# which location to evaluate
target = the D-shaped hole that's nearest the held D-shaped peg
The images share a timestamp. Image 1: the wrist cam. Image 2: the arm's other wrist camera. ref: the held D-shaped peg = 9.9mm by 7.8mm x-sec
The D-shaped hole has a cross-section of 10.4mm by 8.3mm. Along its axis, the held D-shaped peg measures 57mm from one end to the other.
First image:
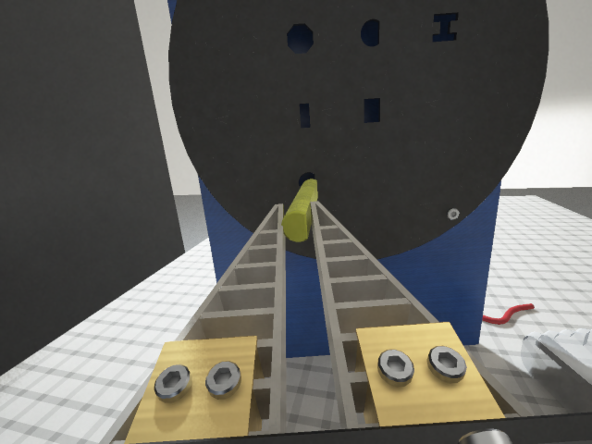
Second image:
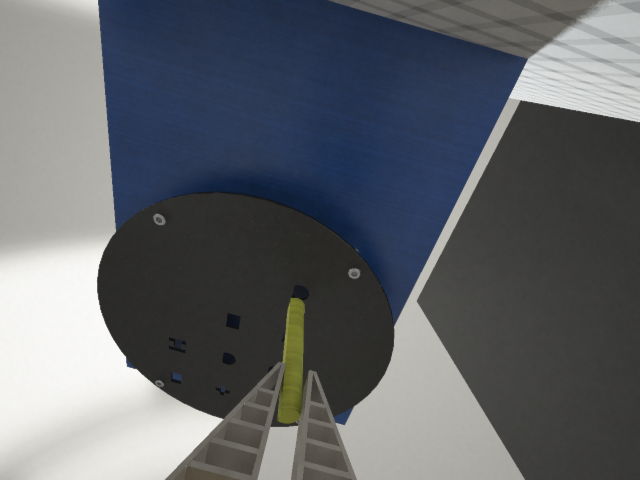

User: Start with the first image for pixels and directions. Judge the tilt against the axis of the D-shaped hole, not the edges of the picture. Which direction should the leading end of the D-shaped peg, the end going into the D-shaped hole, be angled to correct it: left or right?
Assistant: left
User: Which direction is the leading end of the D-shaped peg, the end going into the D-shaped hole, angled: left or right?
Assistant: right
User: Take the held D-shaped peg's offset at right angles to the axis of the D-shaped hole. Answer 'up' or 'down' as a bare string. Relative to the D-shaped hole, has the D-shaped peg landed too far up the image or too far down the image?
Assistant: down
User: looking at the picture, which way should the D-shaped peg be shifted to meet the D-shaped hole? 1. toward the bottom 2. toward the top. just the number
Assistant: 2
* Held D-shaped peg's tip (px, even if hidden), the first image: (311, 189)
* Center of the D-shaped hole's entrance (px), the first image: (308, 182)
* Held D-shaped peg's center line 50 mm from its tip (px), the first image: (300, 219)
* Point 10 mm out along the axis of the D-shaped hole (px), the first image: (310, 186)
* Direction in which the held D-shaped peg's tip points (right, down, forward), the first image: [0.13, -0.31, 0.94]
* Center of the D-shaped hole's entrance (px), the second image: (299, 293)
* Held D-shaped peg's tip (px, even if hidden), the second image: (294, 304)
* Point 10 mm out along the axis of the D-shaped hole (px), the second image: (295, 305)
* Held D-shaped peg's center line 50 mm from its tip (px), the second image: (288, 396)
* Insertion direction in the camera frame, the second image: [0.11, -0.46, 0.88]
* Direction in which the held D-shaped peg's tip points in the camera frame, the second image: [-0.03, -0.49, 0.87]
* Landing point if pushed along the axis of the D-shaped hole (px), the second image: (298, 291)
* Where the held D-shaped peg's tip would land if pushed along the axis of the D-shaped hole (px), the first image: (310, 185)
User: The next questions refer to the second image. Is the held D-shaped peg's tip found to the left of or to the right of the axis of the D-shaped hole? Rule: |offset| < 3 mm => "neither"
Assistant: neither
